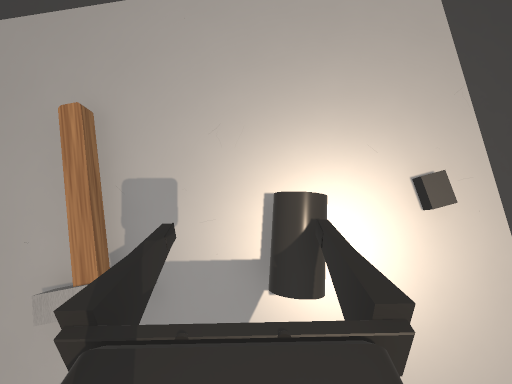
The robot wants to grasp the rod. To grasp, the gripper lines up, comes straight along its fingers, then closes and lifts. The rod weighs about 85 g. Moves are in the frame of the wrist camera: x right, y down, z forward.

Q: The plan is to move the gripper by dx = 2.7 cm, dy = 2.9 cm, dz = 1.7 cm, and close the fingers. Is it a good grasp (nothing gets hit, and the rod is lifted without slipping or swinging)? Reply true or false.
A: true
